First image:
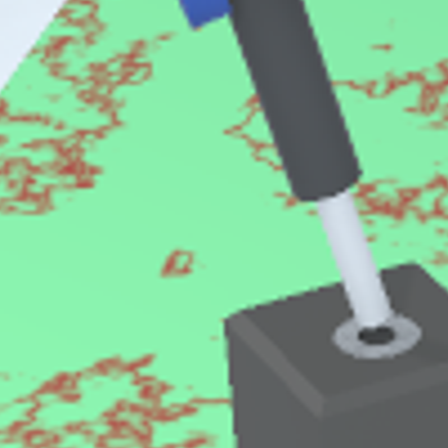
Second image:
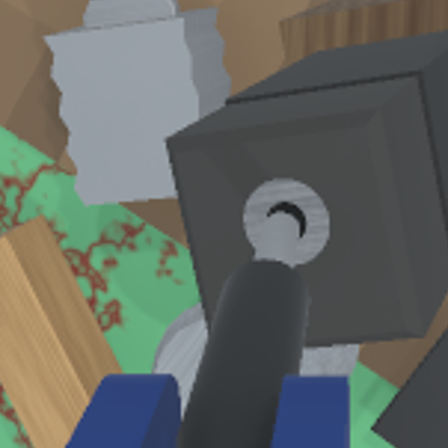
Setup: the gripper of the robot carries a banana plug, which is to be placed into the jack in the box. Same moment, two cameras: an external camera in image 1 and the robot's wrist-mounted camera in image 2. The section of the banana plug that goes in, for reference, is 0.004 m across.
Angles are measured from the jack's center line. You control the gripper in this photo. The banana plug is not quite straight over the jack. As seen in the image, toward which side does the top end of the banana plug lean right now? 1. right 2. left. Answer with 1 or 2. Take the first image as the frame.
2
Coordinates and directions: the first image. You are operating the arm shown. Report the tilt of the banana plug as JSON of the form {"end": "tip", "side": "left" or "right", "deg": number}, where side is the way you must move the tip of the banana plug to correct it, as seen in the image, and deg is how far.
{"end": "tip", "side": "left", "deg": 14}
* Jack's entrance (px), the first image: (377, 335)
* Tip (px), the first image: (376, 321)
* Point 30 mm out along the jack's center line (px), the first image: (361, 87)
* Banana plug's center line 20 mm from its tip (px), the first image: (321, 165)
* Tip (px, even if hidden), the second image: (281, 228)
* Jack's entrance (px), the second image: (286, 222)
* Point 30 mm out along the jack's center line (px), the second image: (173, 328)
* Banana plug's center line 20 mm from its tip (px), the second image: (263, 308)
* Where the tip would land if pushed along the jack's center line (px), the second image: (286, 223)
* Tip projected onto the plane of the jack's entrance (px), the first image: (376, 335)
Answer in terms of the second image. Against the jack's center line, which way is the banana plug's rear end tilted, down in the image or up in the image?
Down
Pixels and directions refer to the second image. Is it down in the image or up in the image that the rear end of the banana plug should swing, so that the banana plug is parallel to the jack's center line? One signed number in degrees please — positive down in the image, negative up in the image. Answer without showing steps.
-4
